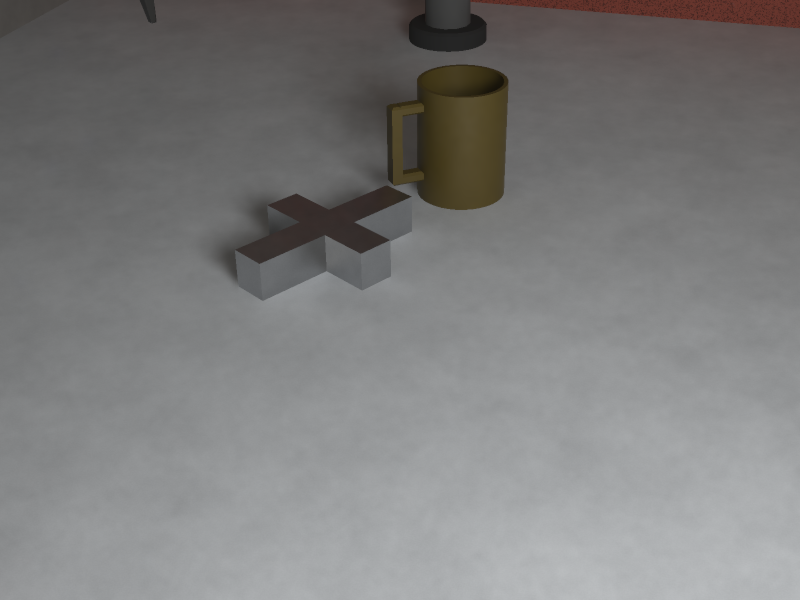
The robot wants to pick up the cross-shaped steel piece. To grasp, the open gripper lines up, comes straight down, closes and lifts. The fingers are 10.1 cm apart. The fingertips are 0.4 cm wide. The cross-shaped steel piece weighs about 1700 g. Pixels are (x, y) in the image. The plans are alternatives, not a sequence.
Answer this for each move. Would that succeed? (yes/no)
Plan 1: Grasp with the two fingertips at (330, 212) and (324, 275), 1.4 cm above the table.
yes
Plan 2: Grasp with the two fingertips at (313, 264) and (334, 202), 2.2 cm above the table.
yes
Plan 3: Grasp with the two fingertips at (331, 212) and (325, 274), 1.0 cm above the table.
yes
